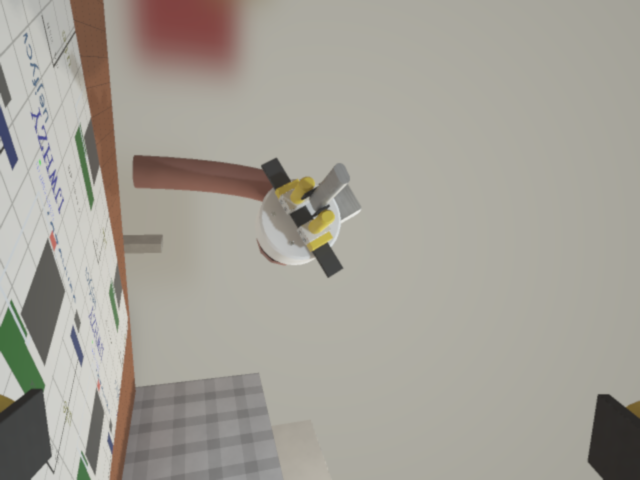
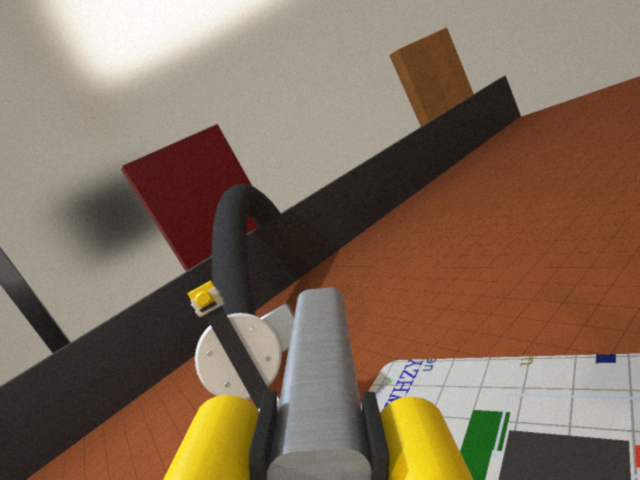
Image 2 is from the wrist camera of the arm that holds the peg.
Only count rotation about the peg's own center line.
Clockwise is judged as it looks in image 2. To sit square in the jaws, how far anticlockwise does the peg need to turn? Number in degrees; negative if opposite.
-6

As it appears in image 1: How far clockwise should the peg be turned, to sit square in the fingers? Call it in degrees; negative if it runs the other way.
-6

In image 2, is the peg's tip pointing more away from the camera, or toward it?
away

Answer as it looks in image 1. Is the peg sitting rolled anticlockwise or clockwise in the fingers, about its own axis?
clockwise
